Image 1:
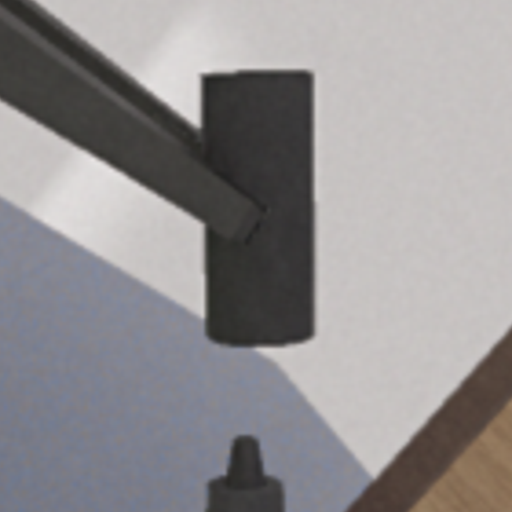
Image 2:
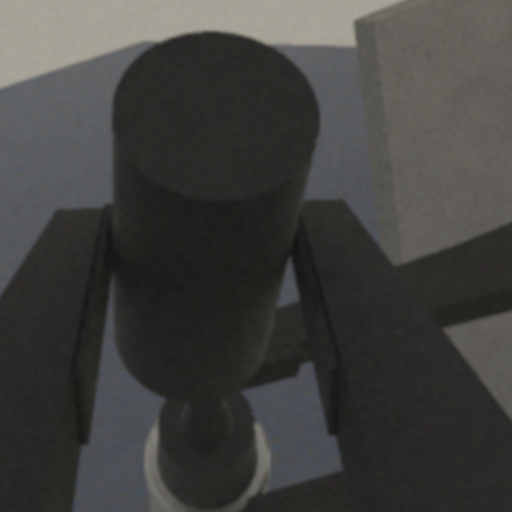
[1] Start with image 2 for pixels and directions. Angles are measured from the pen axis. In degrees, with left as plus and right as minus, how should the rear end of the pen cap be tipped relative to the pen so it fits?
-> +4°
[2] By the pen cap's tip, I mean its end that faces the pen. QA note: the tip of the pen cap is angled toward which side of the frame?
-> Left
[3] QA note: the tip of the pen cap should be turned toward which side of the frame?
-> Right
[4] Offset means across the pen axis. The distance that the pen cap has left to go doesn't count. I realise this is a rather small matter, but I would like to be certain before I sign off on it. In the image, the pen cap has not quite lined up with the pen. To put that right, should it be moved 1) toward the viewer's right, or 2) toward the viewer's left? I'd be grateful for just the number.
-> 1
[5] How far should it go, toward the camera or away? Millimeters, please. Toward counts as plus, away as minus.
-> +2 mm
